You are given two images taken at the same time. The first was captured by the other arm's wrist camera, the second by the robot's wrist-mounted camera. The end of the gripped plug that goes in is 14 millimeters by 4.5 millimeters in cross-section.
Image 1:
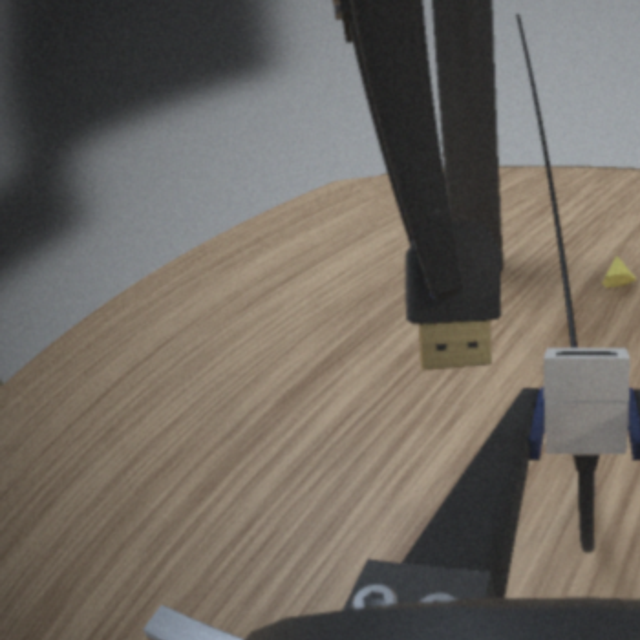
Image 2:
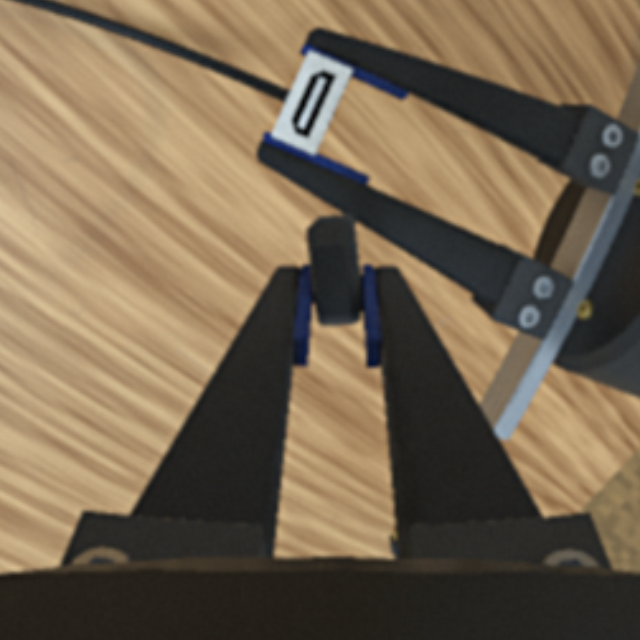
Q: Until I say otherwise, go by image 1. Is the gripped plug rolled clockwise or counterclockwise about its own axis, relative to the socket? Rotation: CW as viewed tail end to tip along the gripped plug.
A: Counterclockwise
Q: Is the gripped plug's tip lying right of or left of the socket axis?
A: Left
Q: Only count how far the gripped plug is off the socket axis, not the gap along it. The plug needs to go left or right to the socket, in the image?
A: Right
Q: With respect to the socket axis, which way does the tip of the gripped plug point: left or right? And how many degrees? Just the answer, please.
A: Left, 0.8°
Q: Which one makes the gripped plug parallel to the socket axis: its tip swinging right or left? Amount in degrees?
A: Right, 0.8°
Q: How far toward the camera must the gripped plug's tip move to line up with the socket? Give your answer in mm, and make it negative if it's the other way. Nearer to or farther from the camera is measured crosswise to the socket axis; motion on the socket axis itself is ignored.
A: -14.6
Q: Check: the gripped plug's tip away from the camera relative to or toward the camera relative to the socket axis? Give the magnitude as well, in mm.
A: Toward, 14.6 mm
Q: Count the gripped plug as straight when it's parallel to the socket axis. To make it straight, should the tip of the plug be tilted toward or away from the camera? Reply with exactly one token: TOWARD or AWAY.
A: AWAY
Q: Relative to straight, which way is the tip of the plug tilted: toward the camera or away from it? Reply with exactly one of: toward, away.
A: toward
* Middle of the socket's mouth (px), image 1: (586, 353)
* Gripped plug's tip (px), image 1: (455, 366)
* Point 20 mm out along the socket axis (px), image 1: (586, 266)
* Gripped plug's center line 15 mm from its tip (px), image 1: (452, 290)
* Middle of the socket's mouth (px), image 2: (311, 102)
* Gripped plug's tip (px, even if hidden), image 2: (341, 254)
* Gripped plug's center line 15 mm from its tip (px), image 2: (336, 267)
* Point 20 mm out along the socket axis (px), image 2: (307, 96)
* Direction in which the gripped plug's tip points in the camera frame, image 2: [0.09, -0.11, 0.99]
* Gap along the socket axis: 1.6 mm
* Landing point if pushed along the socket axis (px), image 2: (341, 253)
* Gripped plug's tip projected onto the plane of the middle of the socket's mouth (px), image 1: (455, 373)
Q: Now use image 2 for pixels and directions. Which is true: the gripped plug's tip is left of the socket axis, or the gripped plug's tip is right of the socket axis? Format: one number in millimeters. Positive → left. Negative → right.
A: -6.2
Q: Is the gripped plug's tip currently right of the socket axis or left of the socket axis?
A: Right
